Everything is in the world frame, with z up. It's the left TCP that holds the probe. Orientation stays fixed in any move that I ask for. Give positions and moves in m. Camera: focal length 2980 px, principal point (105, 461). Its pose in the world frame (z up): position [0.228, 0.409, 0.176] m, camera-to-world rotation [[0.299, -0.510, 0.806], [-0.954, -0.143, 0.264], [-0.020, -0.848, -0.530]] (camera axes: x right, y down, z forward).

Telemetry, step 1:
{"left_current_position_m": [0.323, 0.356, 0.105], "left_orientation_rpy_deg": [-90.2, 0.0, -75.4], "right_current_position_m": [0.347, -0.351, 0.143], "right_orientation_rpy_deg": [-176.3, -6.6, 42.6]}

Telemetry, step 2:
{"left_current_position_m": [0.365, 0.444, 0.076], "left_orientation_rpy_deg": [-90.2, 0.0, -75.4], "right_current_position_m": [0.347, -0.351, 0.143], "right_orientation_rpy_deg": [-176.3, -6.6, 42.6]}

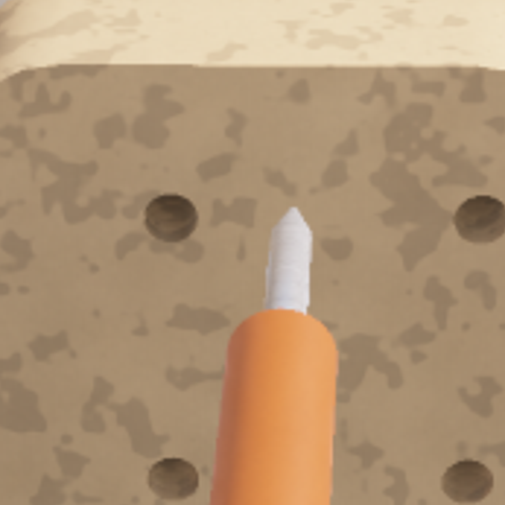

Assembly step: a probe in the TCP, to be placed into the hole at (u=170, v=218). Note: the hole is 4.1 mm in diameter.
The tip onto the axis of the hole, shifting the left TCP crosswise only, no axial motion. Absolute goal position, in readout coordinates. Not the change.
[0.363, 0.453, 0.072]
